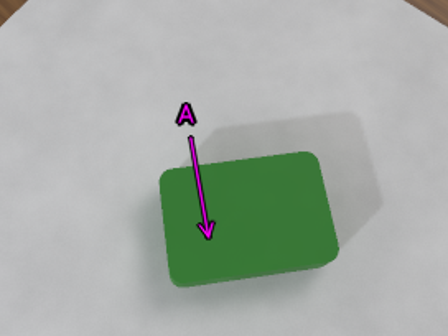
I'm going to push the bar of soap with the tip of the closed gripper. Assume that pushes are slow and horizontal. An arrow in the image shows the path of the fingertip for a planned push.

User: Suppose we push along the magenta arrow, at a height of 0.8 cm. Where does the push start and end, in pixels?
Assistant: From (190, 137) to (208, 236)

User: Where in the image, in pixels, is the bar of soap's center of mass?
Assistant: (244, 218)

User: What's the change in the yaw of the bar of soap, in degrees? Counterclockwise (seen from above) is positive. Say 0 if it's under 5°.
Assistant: 36
